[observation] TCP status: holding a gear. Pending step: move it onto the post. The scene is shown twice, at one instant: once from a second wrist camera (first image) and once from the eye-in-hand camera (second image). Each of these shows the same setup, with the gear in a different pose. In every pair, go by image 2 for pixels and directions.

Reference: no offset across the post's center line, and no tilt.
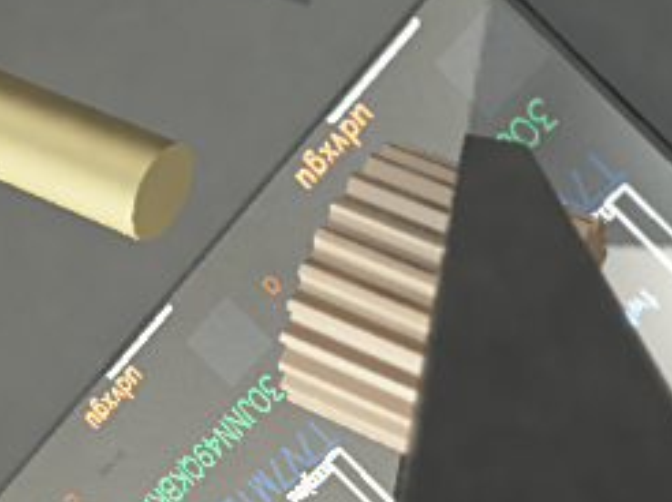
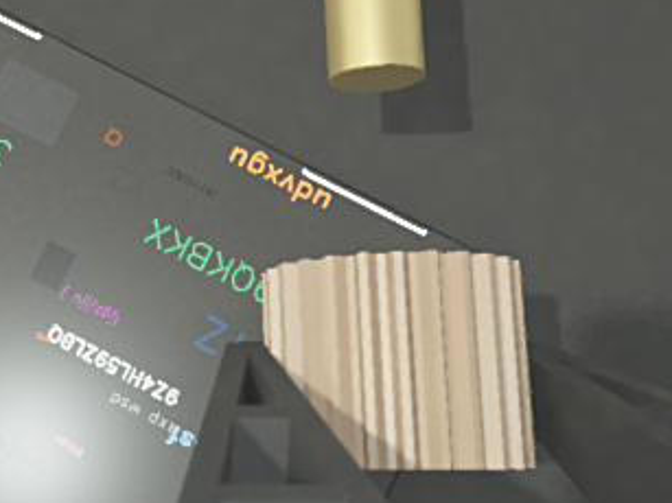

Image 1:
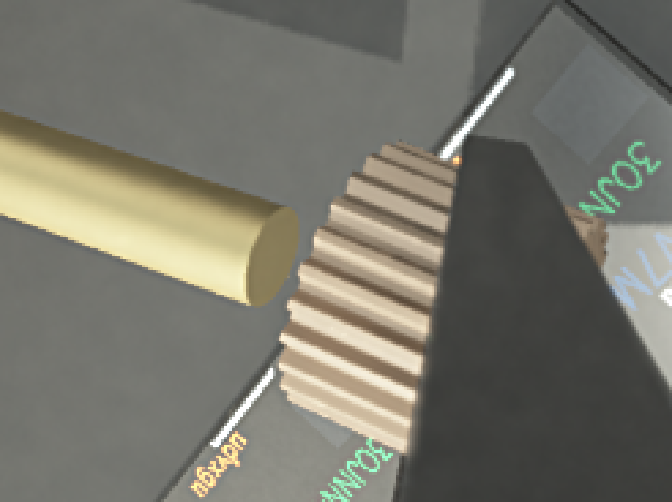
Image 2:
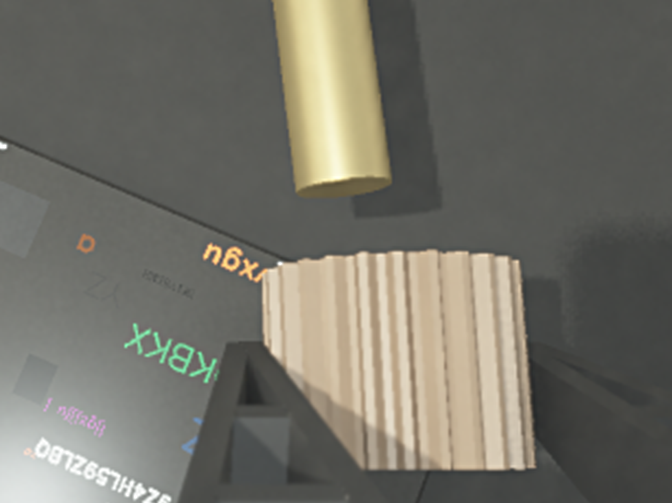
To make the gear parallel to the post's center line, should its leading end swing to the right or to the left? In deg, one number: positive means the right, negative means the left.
-4

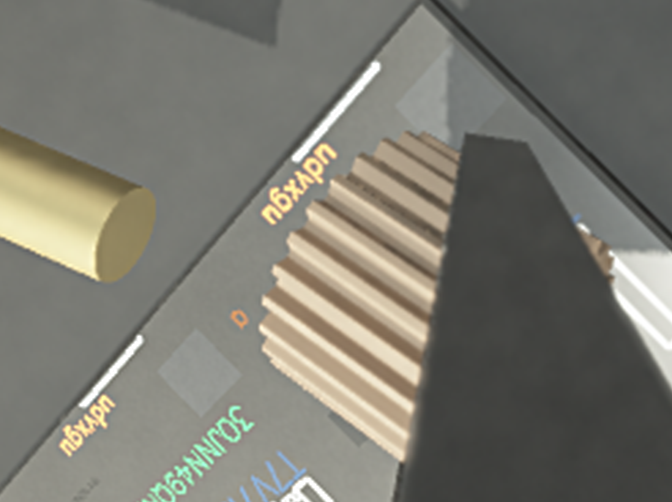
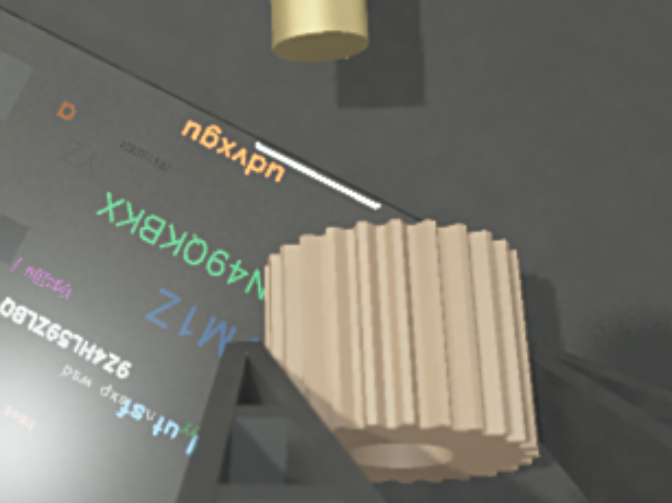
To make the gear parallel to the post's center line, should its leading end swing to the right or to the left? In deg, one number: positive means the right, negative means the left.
0

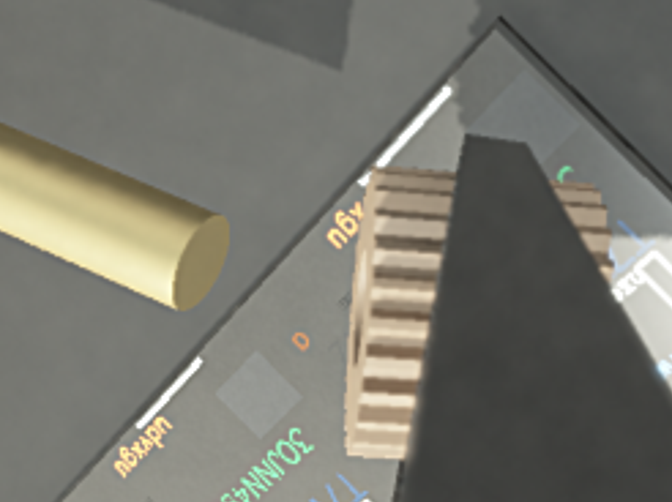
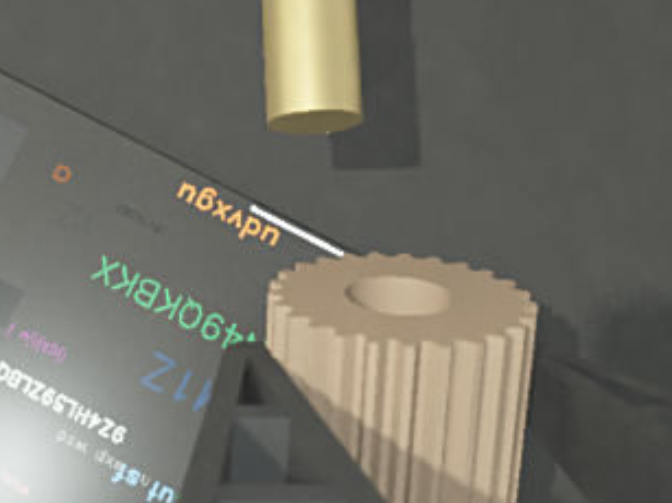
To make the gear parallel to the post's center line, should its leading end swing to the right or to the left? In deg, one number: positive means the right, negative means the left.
-6

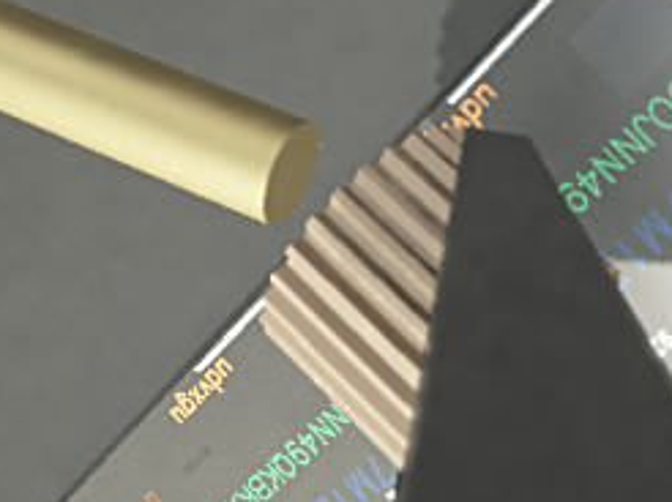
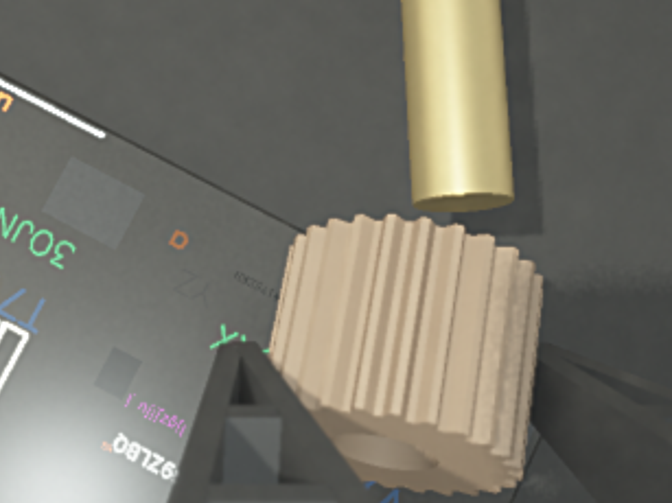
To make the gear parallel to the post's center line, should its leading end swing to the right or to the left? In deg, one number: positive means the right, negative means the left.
-10

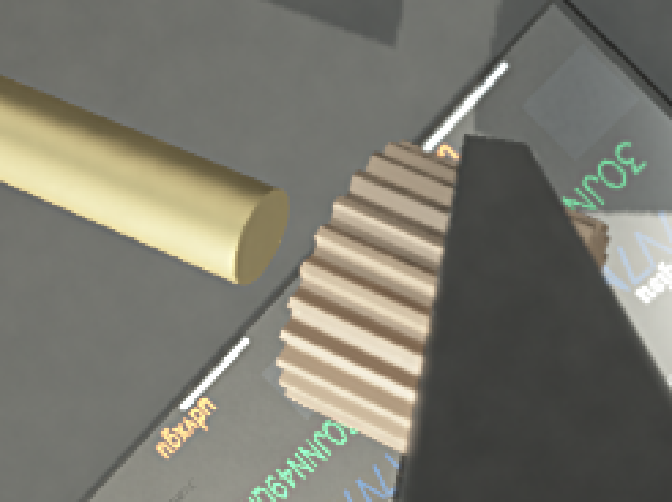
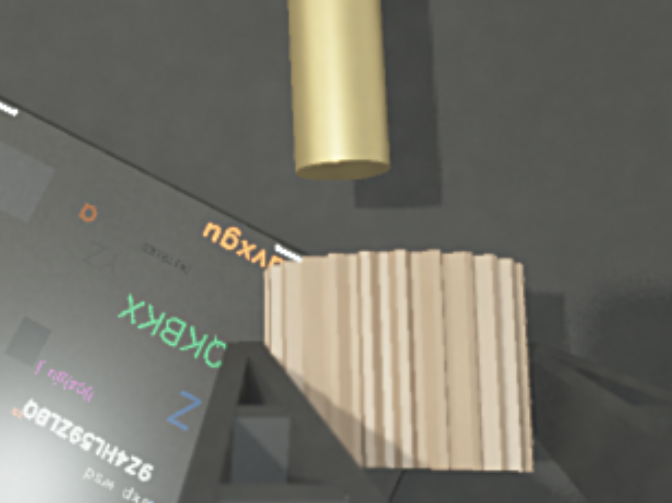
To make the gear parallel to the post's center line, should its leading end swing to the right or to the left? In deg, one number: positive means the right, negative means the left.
-1
